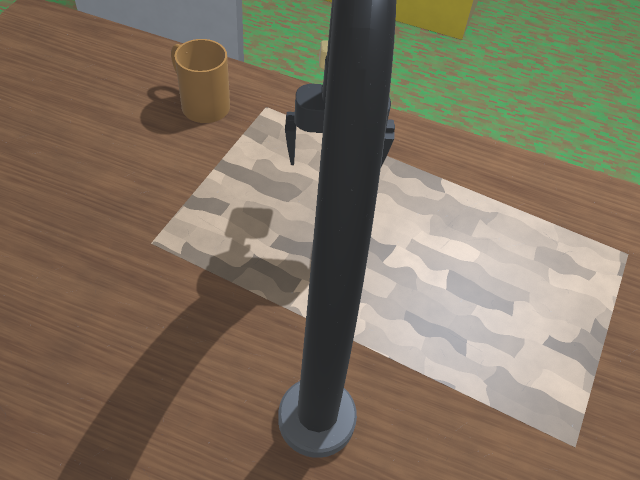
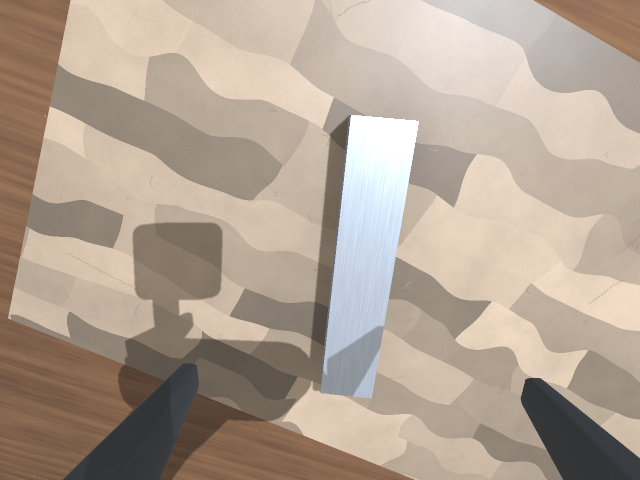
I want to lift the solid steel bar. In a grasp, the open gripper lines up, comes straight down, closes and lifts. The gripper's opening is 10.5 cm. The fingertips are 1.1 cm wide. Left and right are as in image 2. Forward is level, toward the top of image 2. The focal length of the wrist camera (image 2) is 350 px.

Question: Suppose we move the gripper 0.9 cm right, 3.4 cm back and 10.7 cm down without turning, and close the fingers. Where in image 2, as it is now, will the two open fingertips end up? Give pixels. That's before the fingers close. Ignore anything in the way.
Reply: (277, 303) and (441, 309)

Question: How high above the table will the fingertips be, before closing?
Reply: 1.1 cm

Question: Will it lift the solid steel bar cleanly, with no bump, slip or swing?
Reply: No.
